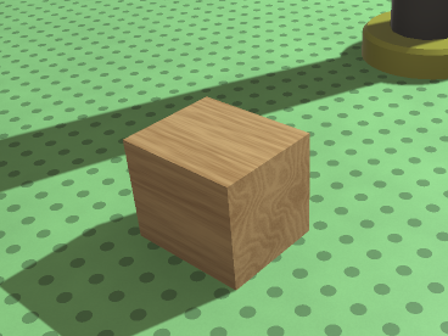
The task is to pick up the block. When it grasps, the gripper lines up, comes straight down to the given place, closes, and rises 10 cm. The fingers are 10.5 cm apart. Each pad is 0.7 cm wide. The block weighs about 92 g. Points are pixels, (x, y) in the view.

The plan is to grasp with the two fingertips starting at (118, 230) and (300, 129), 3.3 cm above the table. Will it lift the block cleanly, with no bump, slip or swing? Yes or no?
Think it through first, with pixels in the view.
Way in: clear.
The fingers overlap it by 1.8 cm from their tips.
Width at the pads: 5.0 cm
Once gripped, the pads press on it about 5° from head-on.
Weight: about 92 g
Center of mass: (220, 187), 0.1 cm horizontally from the middle of where it's gripped
The pads can hold that.
Answer: Yes
